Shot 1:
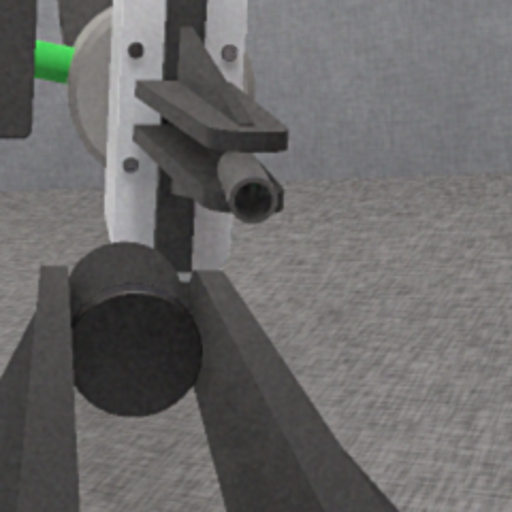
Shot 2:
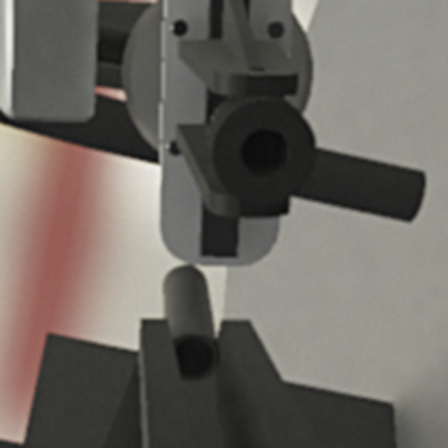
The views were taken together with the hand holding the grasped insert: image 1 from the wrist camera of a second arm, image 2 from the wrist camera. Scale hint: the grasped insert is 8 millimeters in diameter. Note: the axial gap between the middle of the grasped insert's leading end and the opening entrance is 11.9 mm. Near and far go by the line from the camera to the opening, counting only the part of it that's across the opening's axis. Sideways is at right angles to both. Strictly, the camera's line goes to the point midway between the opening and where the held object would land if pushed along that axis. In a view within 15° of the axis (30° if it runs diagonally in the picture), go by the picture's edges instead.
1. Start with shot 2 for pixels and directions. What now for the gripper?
Tilt the grasped insert's tail end 5 degrees toward the top of the picture, pivoting on its tip. Shift the grasped insert 13.9 mm to the right and 21.3 mm toward the top of the picture. Then push it straight in.
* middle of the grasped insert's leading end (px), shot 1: [253, 200]
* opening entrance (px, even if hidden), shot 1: [123, 297]
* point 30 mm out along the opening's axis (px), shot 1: [113, 244]
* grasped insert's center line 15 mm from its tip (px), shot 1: [245, 183]
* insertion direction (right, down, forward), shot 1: [-0.01, 0.26, -0.96]
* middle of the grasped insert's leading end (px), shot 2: [185, 286]
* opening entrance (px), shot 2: [264, 153]
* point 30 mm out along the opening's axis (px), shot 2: [281, 182]
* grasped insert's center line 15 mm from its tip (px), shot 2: [188, 319]
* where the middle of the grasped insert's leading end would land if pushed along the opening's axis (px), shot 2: [184, 268]
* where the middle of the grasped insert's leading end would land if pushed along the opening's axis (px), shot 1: [267, 219]
